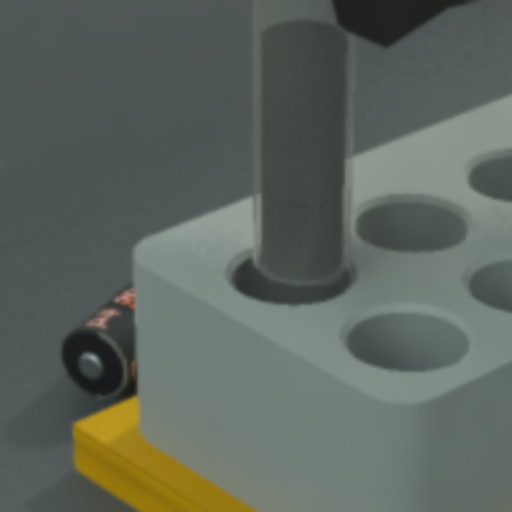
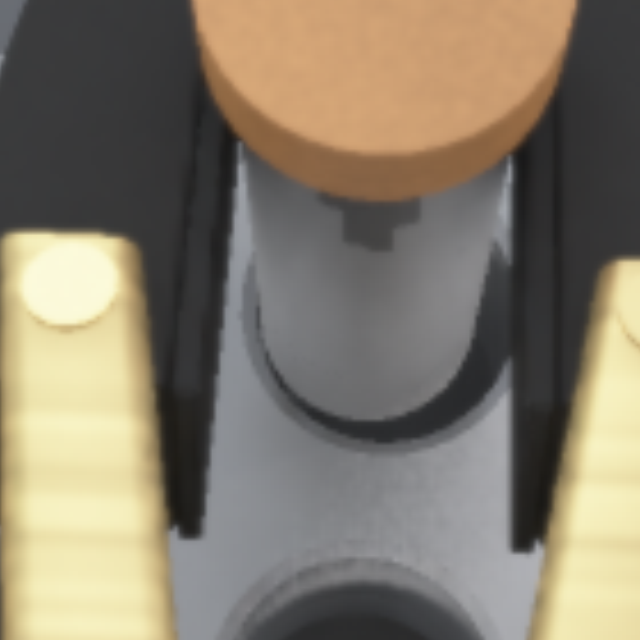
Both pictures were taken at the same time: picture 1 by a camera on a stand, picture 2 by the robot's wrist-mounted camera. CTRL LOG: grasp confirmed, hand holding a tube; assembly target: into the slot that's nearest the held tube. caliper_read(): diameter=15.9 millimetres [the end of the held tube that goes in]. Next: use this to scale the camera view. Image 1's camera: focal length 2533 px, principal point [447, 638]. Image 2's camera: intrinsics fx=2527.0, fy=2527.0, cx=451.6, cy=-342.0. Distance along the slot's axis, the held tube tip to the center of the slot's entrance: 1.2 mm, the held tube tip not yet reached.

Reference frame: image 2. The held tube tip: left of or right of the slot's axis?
Left
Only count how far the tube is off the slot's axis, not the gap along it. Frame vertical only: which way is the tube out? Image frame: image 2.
Toward the bottom
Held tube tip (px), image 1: [301, 267]
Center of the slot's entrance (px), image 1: [291, 272]
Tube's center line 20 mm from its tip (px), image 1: [303, 157]
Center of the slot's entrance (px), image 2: [387, 304]
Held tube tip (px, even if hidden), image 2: [368, 314]
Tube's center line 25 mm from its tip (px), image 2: [372, 225]
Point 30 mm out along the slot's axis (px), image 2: [395, 194]
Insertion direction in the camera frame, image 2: [-0.04, 0.46, 0.88]
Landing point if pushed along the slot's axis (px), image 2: [367, 318]
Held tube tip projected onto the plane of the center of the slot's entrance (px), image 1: [301, 273]
